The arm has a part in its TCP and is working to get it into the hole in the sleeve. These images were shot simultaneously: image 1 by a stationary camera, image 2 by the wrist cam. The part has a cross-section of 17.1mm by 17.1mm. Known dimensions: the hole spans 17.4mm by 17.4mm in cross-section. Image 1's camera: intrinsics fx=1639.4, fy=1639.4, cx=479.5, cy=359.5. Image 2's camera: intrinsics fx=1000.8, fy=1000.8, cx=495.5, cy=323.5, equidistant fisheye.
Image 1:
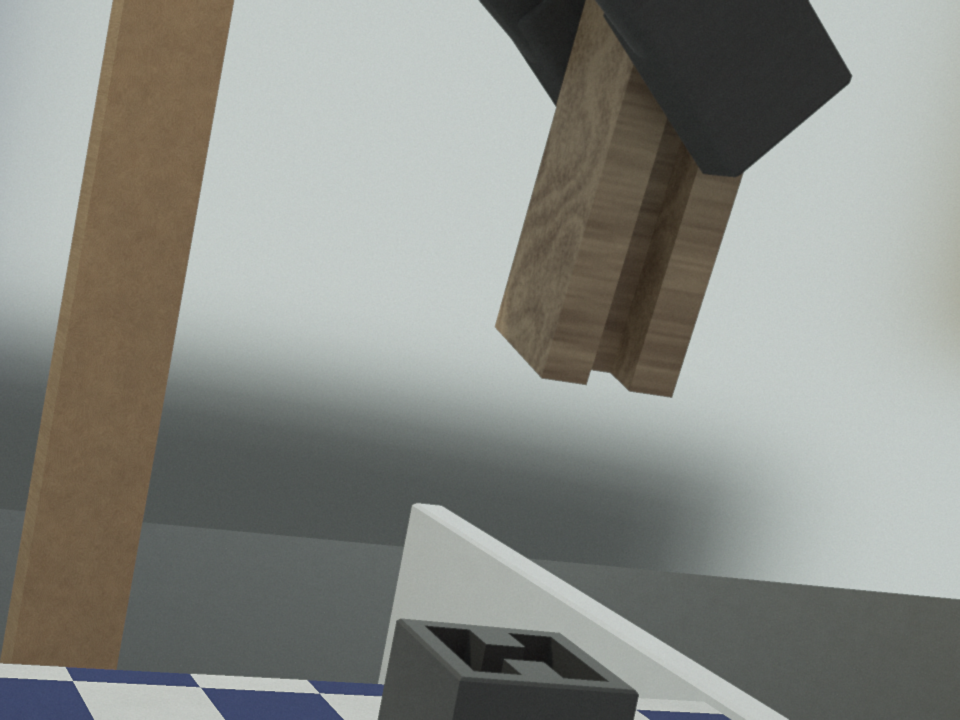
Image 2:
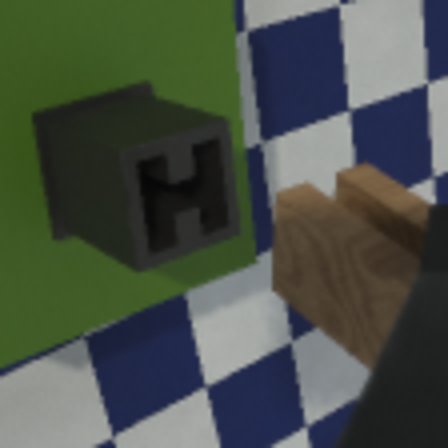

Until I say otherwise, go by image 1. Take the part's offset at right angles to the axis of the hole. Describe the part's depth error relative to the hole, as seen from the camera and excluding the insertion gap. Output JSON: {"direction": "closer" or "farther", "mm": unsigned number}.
{"direction": "farther", "mm": 3.7}

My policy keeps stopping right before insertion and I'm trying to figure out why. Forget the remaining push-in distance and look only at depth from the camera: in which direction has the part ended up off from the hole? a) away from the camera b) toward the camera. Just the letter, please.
a

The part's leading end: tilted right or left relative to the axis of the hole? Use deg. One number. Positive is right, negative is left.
-5

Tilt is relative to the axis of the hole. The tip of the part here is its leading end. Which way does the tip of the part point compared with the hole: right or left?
Left

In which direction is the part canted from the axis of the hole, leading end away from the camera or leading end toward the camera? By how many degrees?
Away, 12°

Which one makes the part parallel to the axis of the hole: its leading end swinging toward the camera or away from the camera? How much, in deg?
Toward, 12°

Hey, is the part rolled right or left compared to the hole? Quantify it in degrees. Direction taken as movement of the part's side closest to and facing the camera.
0°

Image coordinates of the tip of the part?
(581, 361)

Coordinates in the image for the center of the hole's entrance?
(514, 653)

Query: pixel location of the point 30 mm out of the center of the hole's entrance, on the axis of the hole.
(562, 409)

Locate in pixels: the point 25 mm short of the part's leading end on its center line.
(640, 163)

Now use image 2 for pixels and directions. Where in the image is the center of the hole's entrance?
(184, 195)

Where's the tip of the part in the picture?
(318, 225)

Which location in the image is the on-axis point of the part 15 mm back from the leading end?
(383, 272)

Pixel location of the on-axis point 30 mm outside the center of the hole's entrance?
(284, 238)

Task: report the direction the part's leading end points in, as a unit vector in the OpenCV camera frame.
[-0.72, -0.50, 0.48]

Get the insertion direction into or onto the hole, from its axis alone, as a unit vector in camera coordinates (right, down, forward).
[-0.74, -0.32, 0.59]

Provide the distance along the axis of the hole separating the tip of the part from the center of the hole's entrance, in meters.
0.0357 m

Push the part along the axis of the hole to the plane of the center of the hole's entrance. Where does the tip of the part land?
(194, 176)

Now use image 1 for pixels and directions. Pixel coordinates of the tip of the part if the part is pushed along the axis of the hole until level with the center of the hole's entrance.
(524, 647)

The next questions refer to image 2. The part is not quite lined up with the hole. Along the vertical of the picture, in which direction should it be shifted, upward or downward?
Downward

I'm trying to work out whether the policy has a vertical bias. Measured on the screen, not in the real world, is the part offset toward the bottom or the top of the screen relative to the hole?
Top

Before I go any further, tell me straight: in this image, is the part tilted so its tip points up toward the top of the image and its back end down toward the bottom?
Yes
